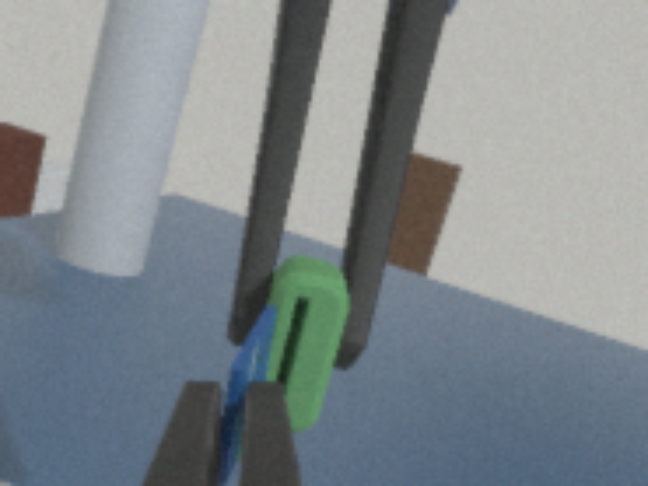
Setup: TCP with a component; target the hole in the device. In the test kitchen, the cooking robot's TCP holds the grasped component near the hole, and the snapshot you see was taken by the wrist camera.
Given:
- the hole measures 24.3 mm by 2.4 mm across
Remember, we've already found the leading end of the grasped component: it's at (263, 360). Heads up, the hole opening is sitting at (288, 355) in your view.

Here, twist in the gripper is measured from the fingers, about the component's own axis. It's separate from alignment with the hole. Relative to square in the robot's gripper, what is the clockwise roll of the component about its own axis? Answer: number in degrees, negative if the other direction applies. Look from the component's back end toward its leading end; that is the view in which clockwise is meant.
8

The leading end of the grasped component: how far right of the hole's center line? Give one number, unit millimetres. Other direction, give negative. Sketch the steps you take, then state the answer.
Leading end at (263, 360), hole at (288, 355)
Gap along the axis ≈ 4.1 mm
Pushed straight in, it lands at (263, 354)
Its miss has a component of 24.7 px left
Scale that way ≈ 4.9 px/mm
Offset = 24.7 / 4.9 = 5.0 mm
Answer: -5.0

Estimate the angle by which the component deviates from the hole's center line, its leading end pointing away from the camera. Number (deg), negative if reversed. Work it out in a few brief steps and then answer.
Leading end at (263, 360)
30 mm back along its center line: (229, 425)
If it were straight, that would be at (262, 415)
The difference has a component of 10.6 px away from the camera
At about 5.29 px/mm, that's 10.6 / 5.29 = 2.0 mm
Its back end leans asin(2.0 / 30) = 4° that way, so its leading end points towards the camera
Answer: -4

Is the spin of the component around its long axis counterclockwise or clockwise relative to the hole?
Counterclockwise

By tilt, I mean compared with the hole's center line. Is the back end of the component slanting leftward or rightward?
It slants leftward.

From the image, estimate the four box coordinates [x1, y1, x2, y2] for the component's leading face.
[249, 304, 277, 414]

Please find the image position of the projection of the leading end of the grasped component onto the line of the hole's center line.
(288, 361)
